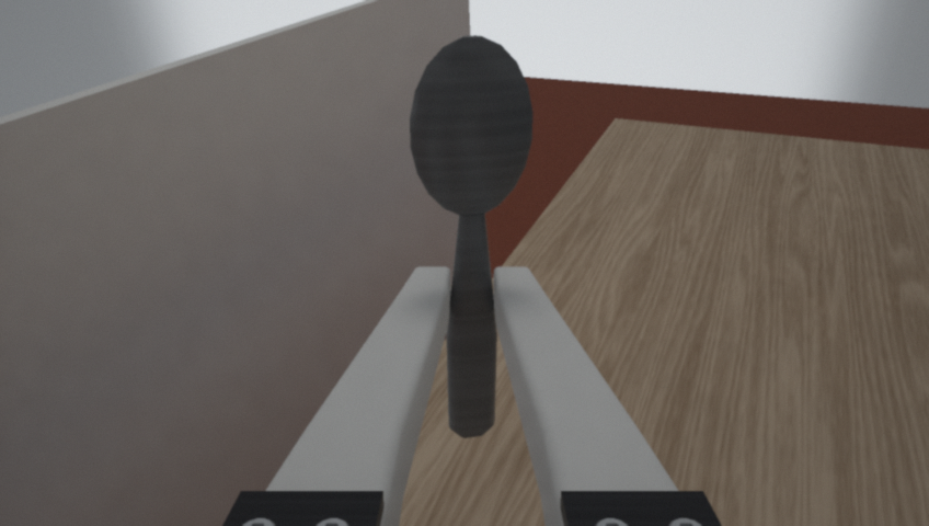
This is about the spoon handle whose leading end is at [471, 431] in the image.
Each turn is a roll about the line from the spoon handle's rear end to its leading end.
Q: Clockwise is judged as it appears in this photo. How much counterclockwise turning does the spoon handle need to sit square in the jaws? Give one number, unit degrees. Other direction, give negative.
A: -10
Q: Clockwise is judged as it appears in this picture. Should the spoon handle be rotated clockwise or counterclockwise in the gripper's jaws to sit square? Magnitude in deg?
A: clockwise, 10°
